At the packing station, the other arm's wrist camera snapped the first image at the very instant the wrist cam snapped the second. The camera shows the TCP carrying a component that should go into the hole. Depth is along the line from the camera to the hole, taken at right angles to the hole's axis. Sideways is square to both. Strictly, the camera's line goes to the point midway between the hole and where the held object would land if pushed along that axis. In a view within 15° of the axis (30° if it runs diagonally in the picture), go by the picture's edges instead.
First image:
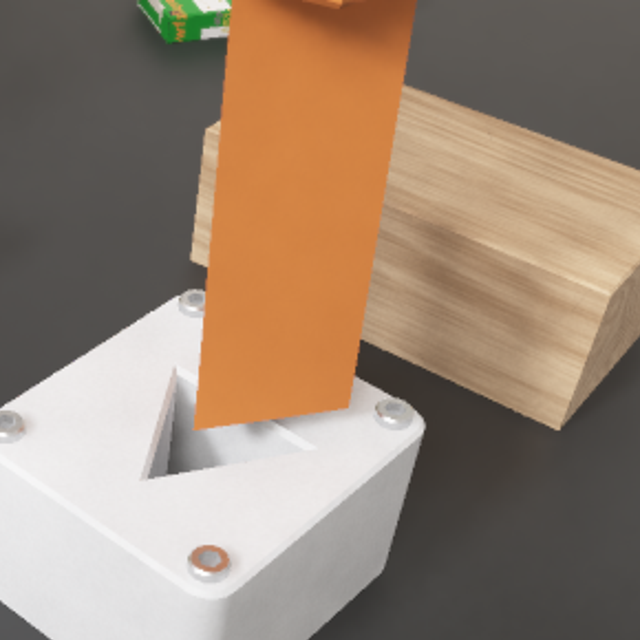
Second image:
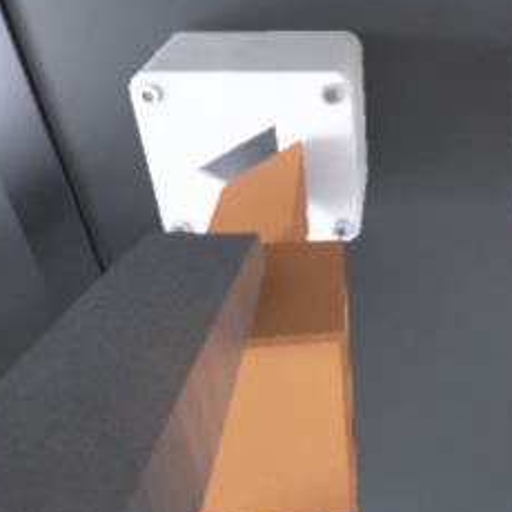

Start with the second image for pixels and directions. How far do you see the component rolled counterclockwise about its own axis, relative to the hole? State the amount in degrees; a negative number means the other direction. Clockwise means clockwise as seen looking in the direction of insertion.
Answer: 0

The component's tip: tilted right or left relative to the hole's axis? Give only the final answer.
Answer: left

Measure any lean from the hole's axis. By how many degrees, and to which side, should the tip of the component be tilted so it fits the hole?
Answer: 3° to the right

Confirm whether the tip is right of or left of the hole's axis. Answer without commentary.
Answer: right

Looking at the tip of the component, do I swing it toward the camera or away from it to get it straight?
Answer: Toward

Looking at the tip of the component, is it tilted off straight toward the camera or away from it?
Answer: Away
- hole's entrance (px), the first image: (210,429)
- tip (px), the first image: (253,395)
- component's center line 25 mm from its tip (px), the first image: (269,257)
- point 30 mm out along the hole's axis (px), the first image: (231,280)
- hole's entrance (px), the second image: (253,170)
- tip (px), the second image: (277,184)
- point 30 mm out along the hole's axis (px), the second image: (229,228)
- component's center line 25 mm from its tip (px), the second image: (270,223)
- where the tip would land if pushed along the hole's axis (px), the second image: (280,177)
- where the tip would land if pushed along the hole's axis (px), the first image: (249,414)

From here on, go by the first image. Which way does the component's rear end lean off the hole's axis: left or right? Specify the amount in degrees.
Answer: 2° left

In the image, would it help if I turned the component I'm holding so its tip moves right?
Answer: No
